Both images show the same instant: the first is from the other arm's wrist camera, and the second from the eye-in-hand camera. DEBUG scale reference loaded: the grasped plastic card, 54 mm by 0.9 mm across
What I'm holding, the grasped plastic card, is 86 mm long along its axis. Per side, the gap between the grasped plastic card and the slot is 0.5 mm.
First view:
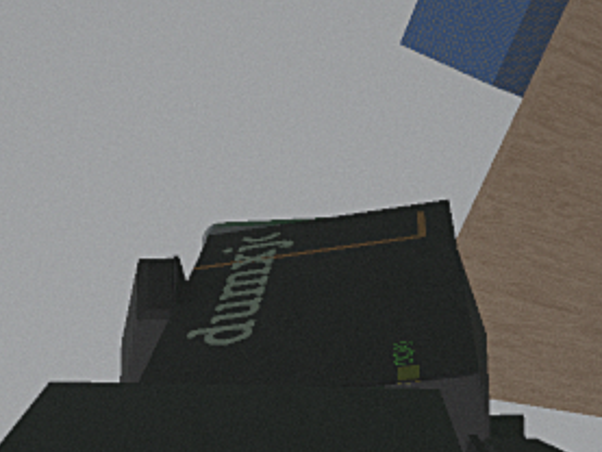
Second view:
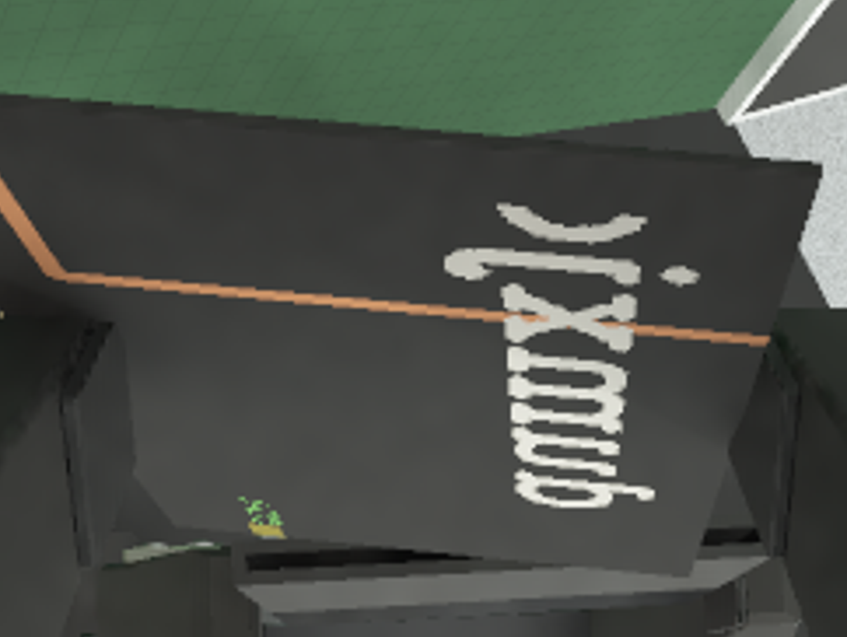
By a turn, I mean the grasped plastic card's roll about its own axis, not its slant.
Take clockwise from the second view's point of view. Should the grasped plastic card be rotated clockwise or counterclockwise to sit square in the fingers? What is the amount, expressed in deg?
counterclockwise, 8 deg

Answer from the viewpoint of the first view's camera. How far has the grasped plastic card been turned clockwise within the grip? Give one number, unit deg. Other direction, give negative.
-8

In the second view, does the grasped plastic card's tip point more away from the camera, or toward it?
away

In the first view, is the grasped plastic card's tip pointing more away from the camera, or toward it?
toward

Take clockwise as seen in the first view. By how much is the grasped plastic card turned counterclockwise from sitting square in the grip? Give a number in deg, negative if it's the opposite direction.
8

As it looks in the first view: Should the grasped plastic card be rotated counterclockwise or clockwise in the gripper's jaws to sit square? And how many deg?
clockwise, 8 deg
